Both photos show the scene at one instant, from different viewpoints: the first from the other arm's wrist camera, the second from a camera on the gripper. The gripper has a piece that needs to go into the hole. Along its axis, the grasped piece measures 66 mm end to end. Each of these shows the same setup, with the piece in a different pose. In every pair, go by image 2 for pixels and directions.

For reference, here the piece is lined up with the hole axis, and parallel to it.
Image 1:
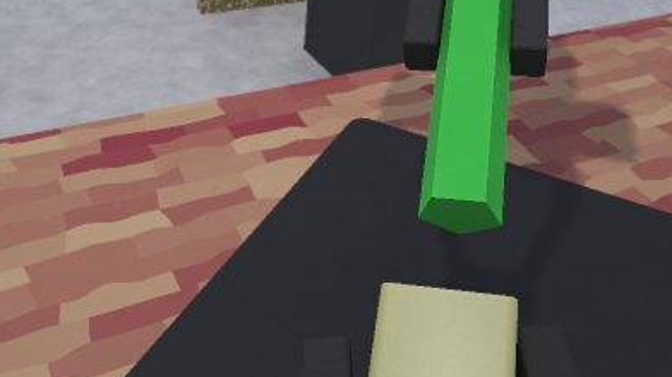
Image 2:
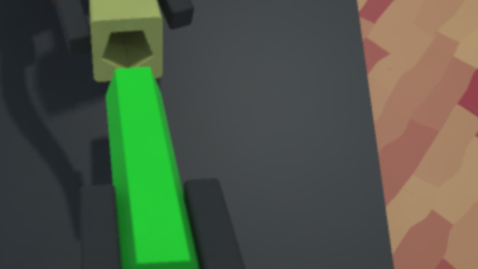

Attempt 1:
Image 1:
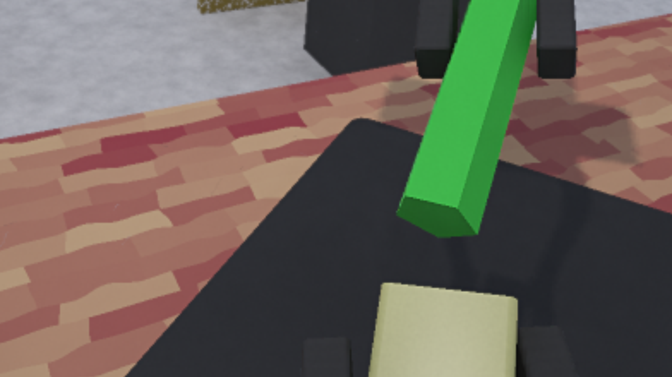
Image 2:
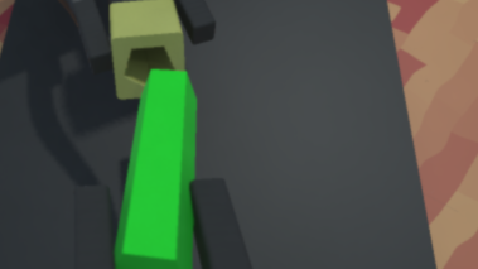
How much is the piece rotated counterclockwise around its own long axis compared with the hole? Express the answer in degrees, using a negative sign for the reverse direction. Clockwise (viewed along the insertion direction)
-3

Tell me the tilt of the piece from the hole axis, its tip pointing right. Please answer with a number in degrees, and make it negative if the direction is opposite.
10

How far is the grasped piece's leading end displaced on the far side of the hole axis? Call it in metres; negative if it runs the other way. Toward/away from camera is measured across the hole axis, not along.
-0.0024

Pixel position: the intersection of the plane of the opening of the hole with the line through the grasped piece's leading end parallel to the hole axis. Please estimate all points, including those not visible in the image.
(162, 58)

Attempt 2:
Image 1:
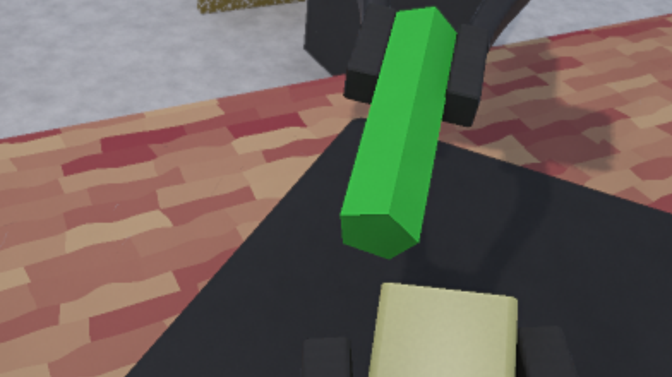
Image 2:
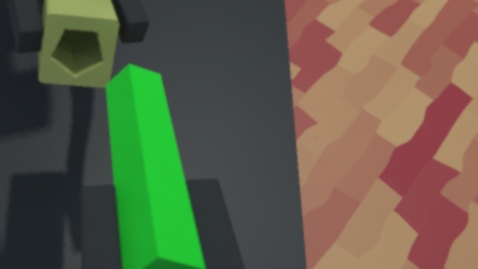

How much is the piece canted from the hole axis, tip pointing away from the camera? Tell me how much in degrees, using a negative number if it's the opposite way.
-8

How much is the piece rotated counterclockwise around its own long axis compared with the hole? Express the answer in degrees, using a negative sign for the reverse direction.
-14

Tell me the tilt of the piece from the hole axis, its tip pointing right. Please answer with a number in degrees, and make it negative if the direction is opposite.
5

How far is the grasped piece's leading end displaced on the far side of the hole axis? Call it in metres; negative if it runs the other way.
0.0092

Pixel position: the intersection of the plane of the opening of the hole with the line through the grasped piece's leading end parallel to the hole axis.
(127, 64)

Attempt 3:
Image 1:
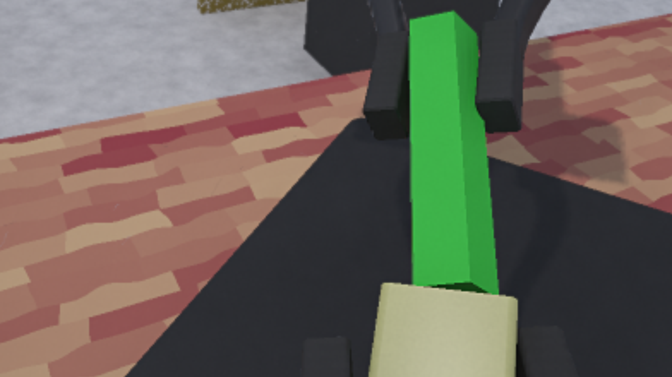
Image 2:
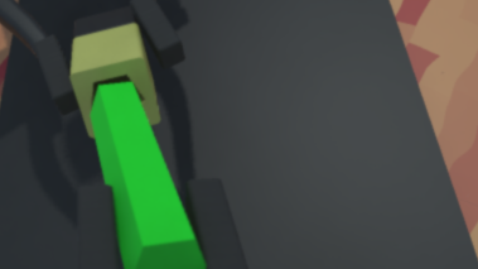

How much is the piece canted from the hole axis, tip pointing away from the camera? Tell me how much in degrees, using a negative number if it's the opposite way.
1

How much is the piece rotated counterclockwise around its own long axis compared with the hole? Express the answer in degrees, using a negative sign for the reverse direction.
-12

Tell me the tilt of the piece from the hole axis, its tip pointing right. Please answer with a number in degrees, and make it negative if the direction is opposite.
-7

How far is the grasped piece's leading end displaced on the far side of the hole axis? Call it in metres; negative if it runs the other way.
0.0000

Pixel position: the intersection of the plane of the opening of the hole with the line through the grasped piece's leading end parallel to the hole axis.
(116, 99)
